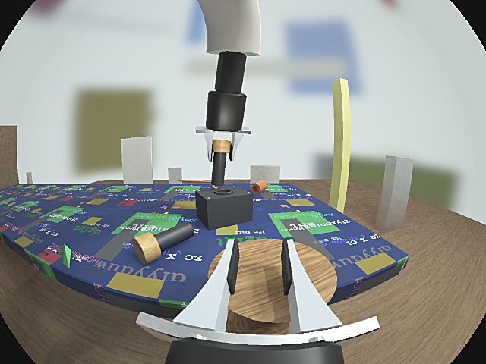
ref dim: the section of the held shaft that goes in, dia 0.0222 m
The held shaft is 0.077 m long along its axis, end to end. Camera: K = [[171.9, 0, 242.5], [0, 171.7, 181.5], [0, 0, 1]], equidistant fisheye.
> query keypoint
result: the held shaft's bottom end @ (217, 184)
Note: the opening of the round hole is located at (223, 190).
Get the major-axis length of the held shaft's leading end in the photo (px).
13 px
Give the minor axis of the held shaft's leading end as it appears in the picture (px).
2 px
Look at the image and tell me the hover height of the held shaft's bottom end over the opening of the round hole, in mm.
7.1 mm
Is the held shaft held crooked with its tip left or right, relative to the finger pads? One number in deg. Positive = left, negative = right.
6
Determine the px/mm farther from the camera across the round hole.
0.1
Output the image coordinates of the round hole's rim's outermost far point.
(223, 188)
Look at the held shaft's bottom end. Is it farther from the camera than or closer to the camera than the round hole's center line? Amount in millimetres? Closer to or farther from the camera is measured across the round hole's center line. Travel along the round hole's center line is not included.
Can't tell exactly from this view: probably between 5.0 mm closer and 24.0 mm farther. A closer look or another angle would help.
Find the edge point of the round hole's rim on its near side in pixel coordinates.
(223, 192)
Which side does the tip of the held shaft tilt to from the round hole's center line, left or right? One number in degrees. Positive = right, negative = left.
-6
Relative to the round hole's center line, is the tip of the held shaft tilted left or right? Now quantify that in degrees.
Left, 6 degrees
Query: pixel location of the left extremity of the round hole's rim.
(216, 190)
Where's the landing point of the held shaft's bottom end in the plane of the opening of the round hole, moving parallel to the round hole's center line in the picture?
(217, 188)
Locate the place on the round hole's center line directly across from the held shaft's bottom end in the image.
(223, 186)
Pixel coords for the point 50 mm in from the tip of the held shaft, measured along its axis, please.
(220, 155)
